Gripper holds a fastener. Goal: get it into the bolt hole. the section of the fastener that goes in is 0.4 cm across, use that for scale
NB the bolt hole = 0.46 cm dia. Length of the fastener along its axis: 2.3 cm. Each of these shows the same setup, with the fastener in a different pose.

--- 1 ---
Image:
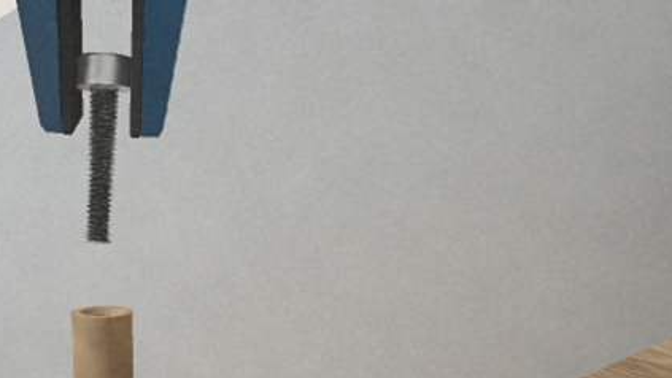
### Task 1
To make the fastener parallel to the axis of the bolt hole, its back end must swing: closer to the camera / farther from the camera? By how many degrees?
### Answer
4.7 degrees closer

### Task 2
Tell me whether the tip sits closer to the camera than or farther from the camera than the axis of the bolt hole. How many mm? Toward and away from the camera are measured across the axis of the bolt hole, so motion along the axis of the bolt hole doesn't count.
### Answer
2.5 mm closer

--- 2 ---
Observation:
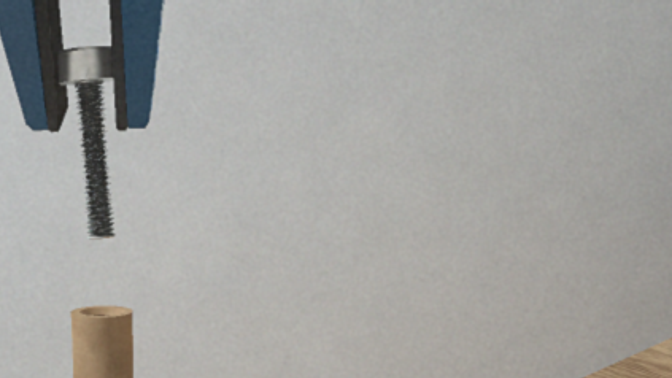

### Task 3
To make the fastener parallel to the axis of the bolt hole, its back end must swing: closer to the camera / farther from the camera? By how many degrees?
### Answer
0.6 degrees closer

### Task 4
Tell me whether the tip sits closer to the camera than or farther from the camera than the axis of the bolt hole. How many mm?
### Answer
2.2 mm closer

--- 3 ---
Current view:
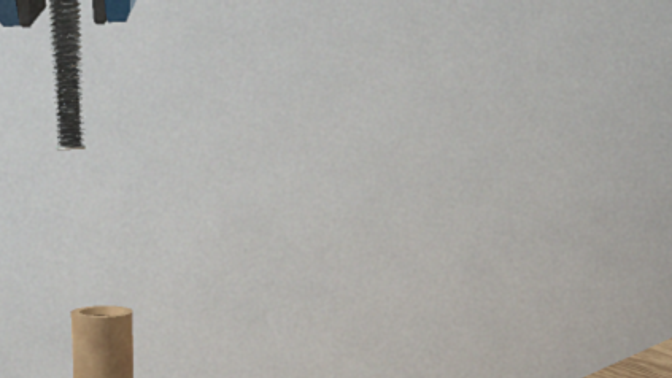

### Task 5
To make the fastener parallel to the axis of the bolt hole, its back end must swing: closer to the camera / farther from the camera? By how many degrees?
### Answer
1.7 degrees farther

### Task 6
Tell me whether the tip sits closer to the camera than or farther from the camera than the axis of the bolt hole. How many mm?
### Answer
7.0 mm closer

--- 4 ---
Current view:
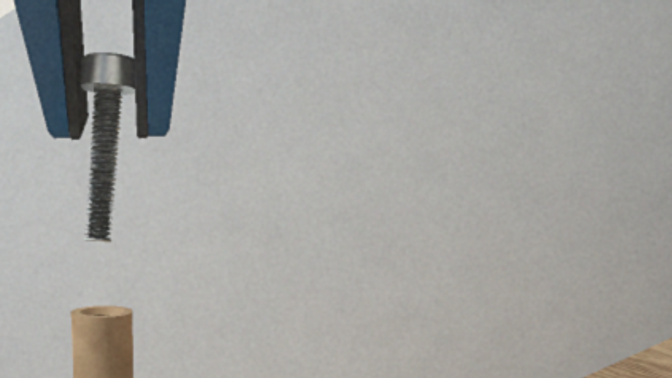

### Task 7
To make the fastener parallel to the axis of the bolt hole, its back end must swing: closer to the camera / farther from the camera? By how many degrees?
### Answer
6.8 degrees closer

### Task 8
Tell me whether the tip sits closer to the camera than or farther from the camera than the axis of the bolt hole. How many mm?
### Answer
1.6 mm closer

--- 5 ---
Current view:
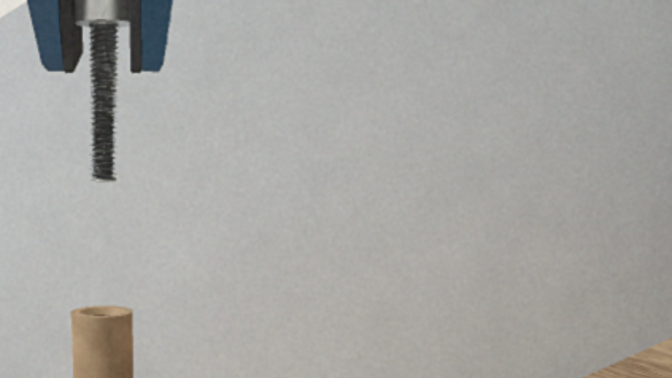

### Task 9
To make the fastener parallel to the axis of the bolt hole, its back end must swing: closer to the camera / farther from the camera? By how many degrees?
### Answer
0.4 degrees closer

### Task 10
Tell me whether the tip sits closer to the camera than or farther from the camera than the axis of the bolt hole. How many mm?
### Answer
2.4 mm farther

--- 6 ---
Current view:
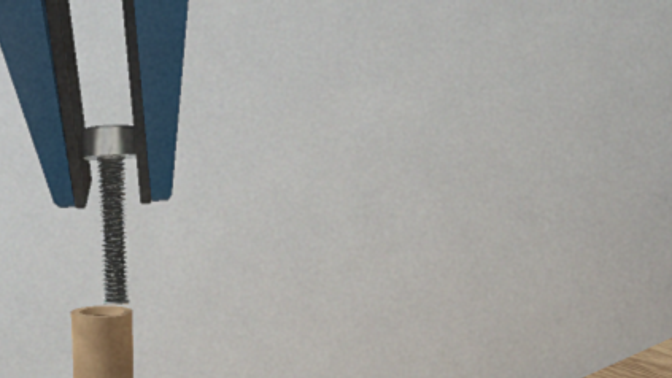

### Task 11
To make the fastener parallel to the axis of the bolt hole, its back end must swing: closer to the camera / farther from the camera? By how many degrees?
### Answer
6.3 degrees closer

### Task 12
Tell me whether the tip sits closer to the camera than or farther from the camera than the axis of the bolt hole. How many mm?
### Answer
2.0 mm closer

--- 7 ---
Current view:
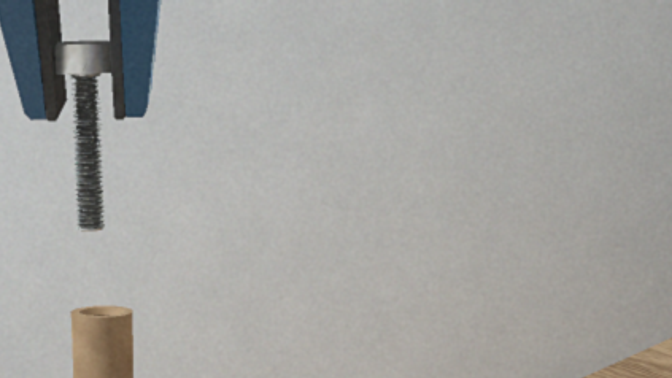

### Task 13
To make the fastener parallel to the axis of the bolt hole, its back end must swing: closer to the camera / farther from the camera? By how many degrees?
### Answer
3.7 degrees farther

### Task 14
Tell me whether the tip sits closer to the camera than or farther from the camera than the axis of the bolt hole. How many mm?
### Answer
0.0 mm

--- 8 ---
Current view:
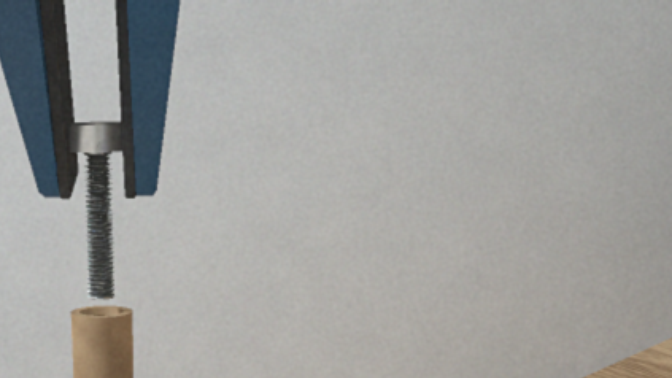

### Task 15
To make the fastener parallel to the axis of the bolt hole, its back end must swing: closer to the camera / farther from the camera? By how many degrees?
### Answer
0.0 degrees

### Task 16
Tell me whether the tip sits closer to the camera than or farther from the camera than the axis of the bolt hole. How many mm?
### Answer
0.0 mm
